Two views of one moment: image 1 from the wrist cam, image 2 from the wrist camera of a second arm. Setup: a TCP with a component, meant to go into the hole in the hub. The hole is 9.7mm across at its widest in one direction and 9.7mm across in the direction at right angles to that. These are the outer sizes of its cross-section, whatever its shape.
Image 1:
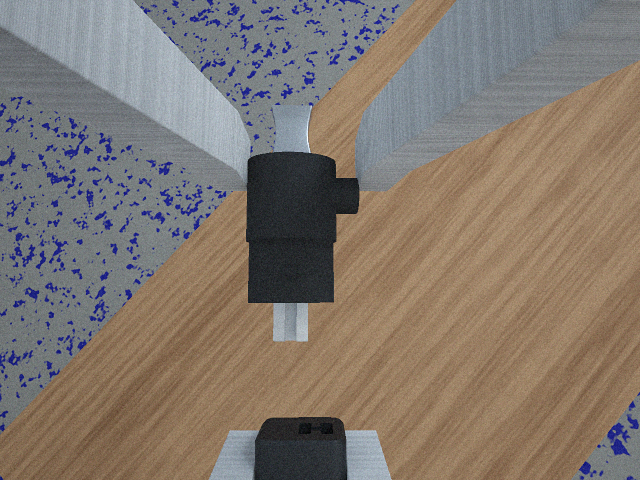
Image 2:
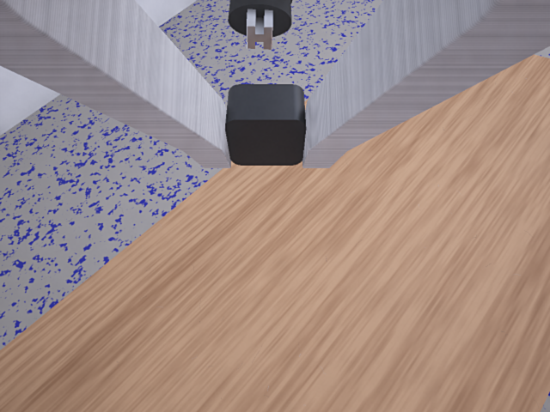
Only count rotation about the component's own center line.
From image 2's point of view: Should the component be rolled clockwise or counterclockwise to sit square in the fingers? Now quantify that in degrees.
Counterclockwise, 2°
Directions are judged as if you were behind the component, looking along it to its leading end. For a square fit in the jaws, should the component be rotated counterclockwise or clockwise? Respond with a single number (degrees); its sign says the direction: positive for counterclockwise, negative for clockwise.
-2
